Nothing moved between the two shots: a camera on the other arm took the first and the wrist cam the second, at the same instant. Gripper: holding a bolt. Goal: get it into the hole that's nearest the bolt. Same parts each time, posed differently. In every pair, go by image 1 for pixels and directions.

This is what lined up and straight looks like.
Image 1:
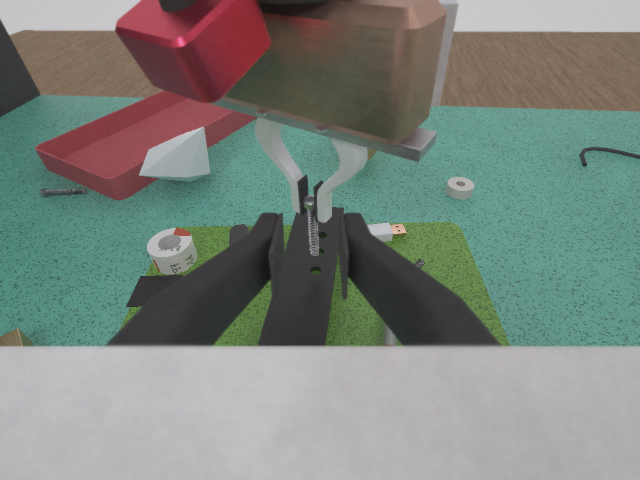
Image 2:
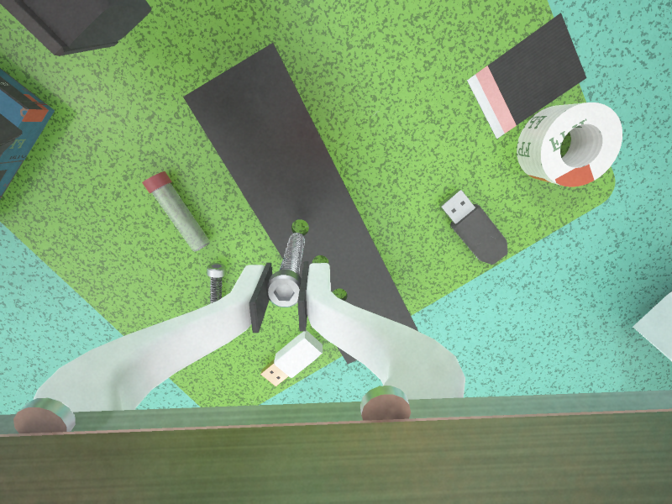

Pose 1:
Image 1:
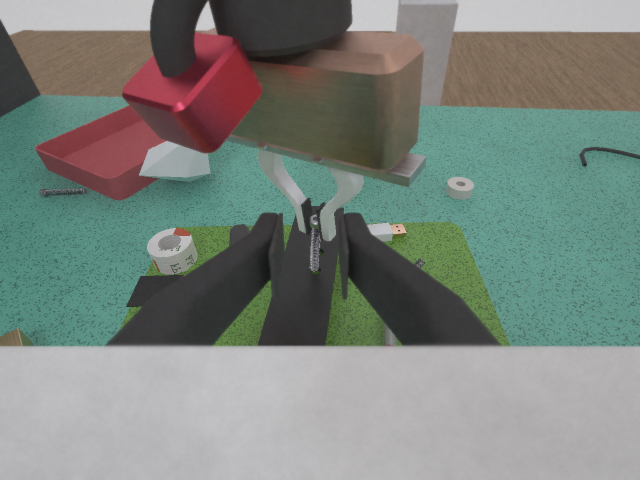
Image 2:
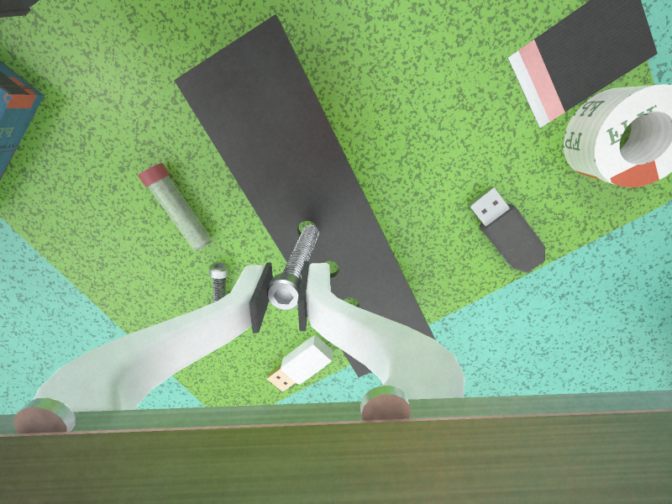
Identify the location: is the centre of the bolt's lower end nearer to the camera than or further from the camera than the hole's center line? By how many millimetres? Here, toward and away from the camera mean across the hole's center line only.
Further, 1.2 mm
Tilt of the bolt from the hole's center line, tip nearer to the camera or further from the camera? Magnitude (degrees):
Nearer, 0.1 degrees
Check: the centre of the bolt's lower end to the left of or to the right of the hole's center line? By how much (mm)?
Left, 1.0 mm
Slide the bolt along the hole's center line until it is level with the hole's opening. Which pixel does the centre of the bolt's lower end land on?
(313, 269)

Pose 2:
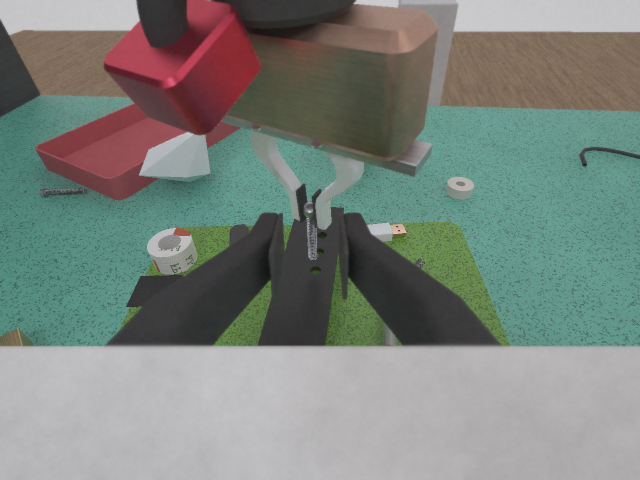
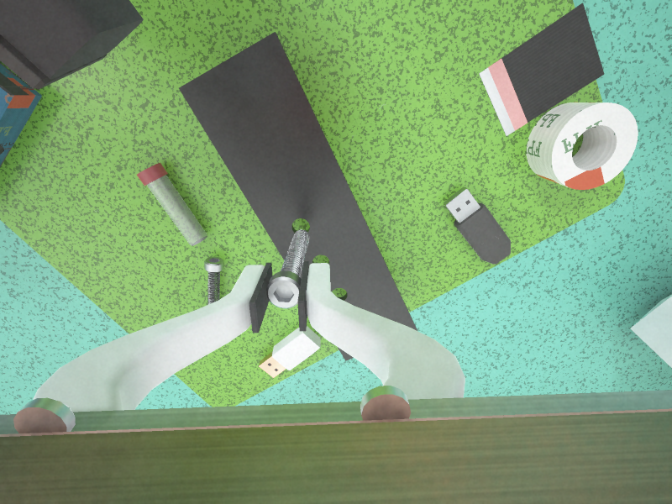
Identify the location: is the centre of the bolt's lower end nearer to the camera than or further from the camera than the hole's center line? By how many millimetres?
Further, 0.3 mm
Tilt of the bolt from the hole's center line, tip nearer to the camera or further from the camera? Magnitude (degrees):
Further, 2.8 degrees
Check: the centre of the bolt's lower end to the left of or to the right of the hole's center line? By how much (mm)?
Left, 1.3 mm
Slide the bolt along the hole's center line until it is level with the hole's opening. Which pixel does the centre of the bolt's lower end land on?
(313, 270)

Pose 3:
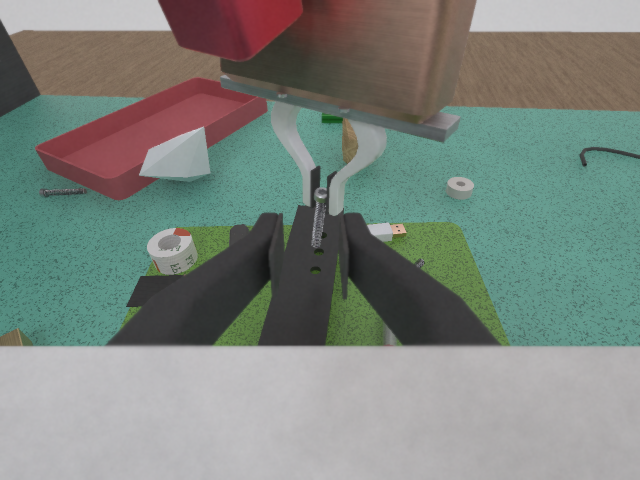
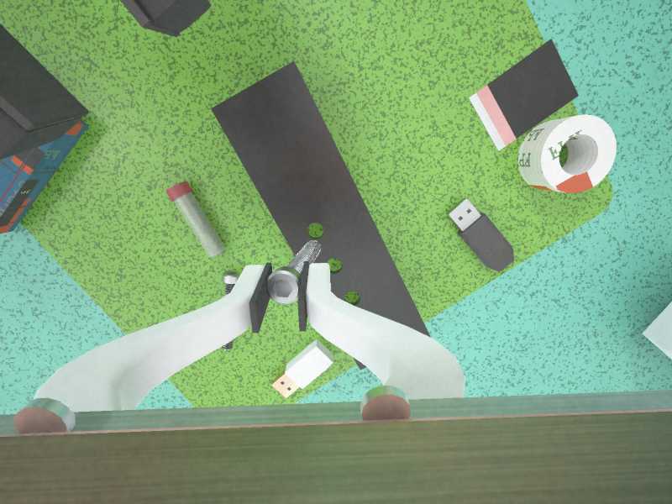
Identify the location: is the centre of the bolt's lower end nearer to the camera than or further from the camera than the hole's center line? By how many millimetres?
Further, 1.5 mm
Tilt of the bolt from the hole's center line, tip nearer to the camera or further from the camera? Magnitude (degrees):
Further, 4.7 degrees
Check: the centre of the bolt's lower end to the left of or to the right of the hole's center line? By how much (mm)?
Right, 1.1 mm
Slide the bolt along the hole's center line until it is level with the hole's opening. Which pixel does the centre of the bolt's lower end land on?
(317, 268)
